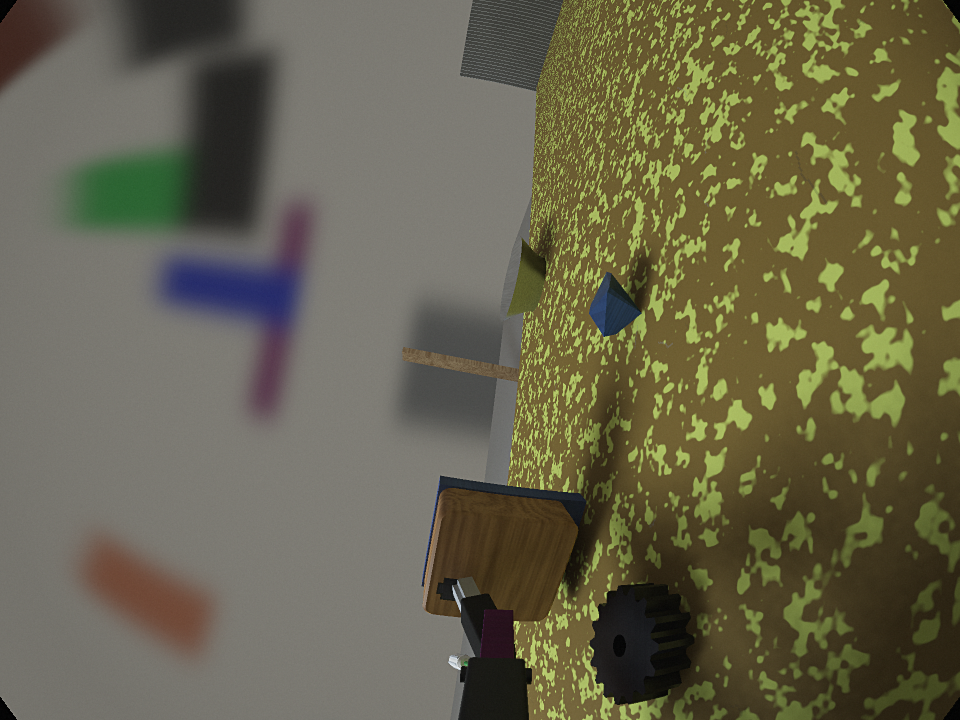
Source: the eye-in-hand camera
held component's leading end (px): (464, 586)
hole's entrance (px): (451, 589)
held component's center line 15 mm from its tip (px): (474, 608)
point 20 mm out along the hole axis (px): (452, 619)
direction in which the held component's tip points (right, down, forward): [-0.31, -0.11, 0.95]
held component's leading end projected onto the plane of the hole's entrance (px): (464, 583)
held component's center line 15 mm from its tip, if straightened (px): (466, 608)

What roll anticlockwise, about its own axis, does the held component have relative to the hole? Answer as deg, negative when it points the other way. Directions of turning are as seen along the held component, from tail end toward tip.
11

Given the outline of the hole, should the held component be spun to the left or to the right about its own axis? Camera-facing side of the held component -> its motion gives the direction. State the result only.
right

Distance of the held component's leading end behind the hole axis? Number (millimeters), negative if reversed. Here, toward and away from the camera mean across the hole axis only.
-4

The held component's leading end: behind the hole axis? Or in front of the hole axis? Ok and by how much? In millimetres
4 mm in front

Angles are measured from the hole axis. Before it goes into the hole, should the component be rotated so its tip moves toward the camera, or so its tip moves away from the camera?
It should be rotated so its tip moves away from the camera.

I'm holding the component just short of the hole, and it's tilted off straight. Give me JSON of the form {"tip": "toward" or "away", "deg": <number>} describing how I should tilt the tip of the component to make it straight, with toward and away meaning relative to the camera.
{"tip": "away", "deg": 3}

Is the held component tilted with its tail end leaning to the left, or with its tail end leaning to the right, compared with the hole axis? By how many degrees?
13 degrees right
